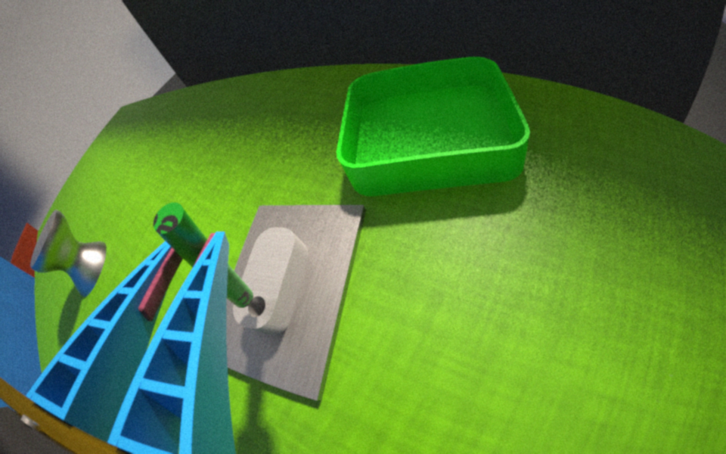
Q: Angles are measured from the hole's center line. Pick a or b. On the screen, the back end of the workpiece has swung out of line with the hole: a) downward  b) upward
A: b
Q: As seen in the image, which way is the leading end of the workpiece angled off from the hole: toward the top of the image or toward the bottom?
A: bottom
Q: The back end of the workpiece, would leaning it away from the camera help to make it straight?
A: Yes
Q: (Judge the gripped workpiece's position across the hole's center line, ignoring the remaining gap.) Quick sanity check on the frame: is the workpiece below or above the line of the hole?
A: Above
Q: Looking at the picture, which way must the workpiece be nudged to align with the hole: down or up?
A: Down
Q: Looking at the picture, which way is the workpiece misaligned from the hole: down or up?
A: Up
